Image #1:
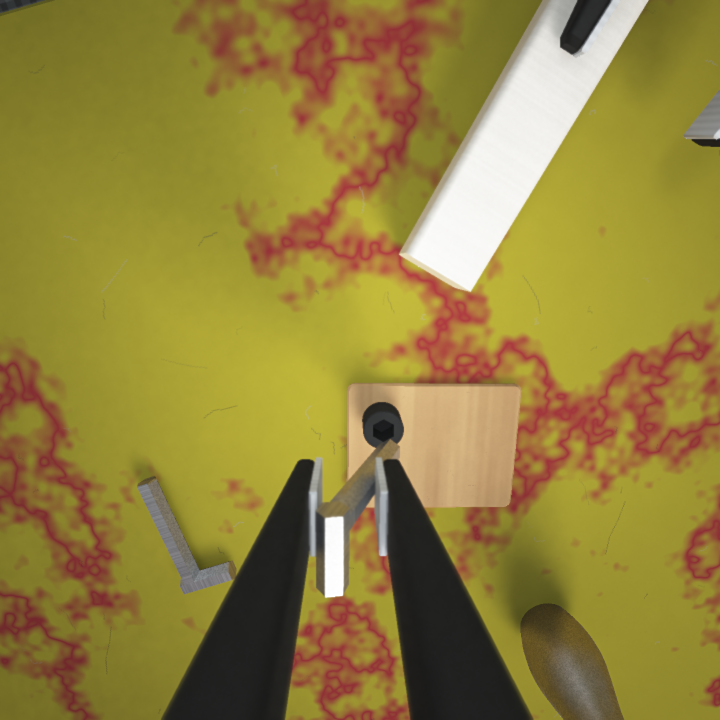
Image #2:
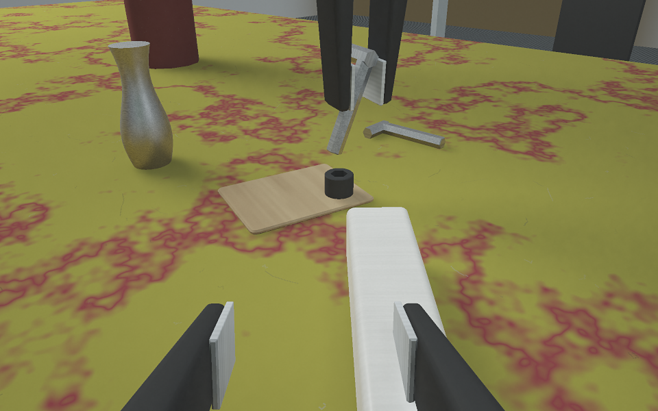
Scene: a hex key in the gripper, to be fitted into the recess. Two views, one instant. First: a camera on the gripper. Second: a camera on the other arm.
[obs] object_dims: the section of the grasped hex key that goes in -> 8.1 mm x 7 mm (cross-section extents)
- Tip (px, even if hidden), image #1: (390, 450)
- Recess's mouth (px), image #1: (383, 430)
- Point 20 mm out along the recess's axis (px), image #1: (388, 454)
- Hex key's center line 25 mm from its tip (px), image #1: (365, 482)
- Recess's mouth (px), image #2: (339, 173)
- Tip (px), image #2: (333, 152)
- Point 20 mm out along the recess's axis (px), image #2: (339, 136)
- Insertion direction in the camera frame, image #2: [0.01, 0.88, 0.47]
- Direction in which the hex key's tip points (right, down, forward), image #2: [-0.32, 0.90, 0.29]
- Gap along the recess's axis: 0.011 m
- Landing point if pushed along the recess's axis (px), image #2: (333, 172)
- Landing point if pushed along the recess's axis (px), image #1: (387, 437)

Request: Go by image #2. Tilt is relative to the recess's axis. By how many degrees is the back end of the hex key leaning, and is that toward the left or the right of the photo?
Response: 19°, toward the right.

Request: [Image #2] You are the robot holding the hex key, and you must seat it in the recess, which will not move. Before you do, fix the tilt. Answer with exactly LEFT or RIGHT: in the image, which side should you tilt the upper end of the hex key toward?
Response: LEFT

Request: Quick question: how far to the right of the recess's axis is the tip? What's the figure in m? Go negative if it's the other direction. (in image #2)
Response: -0.003

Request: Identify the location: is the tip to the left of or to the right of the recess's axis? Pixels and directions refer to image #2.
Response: Left

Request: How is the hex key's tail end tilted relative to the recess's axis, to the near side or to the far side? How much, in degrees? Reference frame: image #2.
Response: Far side, 10 deg

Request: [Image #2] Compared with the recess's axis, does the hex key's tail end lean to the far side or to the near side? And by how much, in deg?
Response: Far side, 10 deg

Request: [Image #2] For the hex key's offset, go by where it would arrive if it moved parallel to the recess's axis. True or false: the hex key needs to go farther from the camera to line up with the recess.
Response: False

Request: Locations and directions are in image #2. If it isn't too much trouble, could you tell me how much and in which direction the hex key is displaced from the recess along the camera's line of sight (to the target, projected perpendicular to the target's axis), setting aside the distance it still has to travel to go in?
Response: 1 mm away from the camera

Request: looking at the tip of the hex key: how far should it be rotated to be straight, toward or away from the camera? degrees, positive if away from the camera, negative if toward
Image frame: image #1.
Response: -6°
